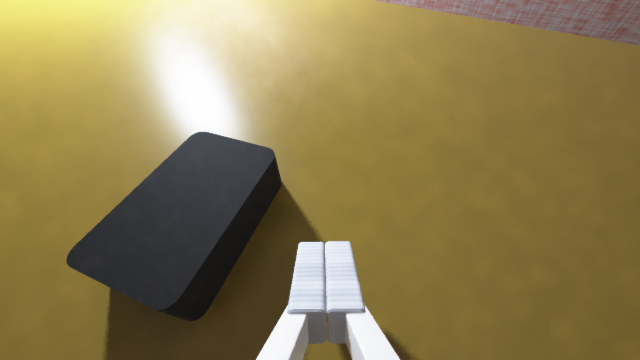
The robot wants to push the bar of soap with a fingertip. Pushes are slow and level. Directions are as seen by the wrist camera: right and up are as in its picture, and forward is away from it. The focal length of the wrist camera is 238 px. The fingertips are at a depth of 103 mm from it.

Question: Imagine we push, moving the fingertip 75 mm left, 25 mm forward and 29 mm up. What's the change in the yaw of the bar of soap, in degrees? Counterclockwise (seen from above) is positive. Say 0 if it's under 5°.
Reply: 20

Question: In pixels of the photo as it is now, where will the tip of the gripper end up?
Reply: (185, 185)

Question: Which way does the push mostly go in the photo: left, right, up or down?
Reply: left

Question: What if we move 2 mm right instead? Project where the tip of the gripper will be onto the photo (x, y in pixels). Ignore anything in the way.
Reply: (330, 254)

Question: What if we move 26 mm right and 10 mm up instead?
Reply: (384, 230)

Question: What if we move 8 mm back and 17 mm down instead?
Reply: (325, 303)
